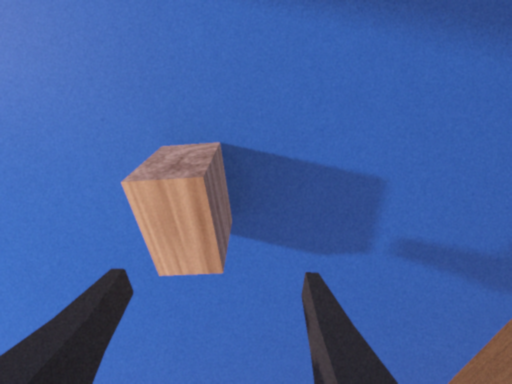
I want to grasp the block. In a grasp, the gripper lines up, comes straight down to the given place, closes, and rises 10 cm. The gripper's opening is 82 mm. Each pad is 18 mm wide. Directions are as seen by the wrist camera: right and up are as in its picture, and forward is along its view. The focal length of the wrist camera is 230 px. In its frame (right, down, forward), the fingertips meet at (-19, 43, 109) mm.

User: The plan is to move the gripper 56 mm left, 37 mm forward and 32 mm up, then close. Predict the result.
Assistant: A finger hits the block on the way in.

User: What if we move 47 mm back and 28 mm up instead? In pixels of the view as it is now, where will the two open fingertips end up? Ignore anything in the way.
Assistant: (32, 243) and (340, 249)

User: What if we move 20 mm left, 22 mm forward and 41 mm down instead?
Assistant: (116, 337) and (260, 340)
